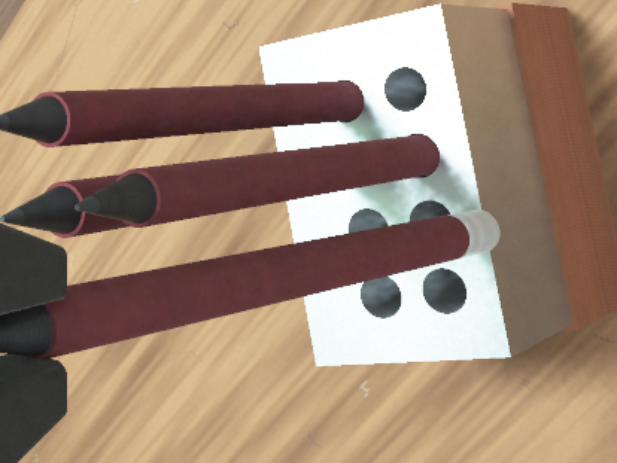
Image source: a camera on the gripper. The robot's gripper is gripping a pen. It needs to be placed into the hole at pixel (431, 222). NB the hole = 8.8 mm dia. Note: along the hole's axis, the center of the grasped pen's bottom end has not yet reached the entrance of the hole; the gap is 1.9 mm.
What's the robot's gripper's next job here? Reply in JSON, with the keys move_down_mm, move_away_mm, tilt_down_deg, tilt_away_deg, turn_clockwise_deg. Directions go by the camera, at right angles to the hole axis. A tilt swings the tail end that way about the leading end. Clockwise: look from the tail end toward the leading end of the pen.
{"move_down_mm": -3.9, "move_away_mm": 9.7, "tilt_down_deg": 2, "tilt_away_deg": -4, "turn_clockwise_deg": 0}
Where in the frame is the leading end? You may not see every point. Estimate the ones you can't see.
(481, 230)
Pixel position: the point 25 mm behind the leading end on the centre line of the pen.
(416, 244)
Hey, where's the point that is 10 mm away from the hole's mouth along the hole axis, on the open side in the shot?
(409, 228)
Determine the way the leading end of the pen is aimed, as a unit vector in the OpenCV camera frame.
[0.71, 0.00, 0.71]
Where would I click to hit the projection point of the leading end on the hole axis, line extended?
(427, 223)
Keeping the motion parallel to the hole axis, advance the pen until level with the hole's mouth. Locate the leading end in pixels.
(485, 229)
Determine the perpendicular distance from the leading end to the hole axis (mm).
10.5
